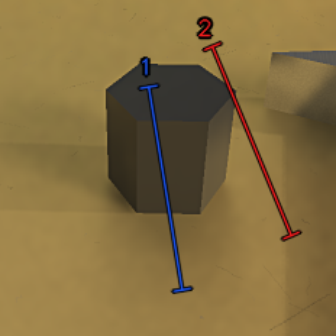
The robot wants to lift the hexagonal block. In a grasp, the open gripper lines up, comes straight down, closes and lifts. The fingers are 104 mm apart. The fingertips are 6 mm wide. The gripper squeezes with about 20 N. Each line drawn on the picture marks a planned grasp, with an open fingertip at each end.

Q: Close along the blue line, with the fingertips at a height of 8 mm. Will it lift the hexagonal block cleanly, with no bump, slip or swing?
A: Yes.
